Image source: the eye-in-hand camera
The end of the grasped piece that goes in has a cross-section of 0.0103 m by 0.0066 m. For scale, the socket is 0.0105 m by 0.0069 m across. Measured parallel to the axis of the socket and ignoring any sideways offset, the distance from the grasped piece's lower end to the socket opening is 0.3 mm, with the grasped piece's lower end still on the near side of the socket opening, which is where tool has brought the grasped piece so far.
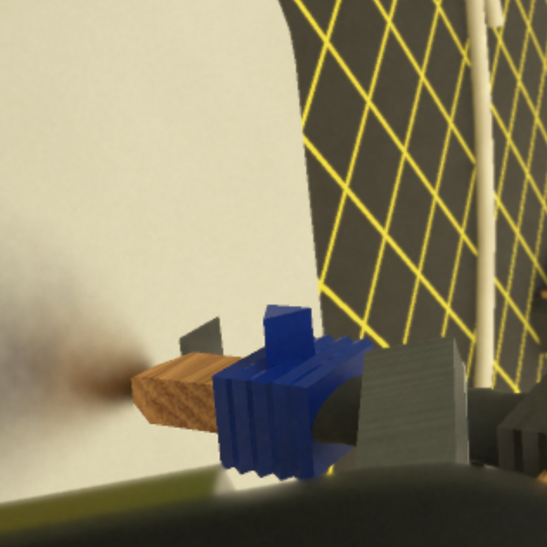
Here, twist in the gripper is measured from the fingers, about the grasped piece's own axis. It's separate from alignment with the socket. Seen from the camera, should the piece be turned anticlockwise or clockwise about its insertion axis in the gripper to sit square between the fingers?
Anticlockwise
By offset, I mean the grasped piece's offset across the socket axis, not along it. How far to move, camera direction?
12.7 mm away from the camera.
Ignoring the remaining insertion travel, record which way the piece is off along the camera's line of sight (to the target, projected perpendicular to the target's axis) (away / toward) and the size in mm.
Toward, 12.7 mm
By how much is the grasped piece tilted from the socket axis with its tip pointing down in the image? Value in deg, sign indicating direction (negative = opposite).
-1
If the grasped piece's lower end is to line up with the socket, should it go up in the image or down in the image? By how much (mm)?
up, 5.8 mm
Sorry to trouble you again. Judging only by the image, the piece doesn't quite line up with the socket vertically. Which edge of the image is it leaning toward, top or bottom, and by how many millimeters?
Bottom, 5.8 mm
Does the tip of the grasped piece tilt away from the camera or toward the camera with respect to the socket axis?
away
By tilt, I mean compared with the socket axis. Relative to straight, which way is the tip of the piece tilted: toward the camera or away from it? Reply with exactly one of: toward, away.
away
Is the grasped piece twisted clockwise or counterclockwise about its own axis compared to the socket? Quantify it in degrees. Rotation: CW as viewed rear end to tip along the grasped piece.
clockwise, 2°
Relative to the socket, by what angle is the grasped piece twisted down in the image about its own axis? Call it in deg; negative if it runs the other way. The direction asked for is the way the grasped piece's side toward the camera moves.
-2
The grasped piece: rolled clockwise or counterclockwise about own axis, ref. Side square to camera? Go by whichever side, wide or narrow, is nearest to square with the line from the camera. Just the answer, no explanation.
counterclockwise
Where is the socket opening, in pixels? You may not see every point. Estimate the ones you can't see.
[202, 347]
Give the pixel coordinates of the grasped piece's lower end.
[145, 383]
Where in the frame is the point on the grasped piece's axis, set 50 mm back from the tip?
[469, 423]
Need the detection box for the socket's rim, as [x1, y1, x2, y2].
[178, 315, 223, 381]
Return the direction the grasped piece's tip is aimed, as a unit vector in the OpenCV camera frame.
[-0.90, 0.00, 0.43]
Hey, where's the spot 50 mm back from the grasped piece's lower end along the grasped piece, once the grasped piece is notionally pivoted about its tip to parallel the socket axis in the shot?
[475, 415]
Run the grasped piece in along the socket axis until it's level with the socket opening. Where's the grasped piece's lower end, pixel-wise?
[144, 383]
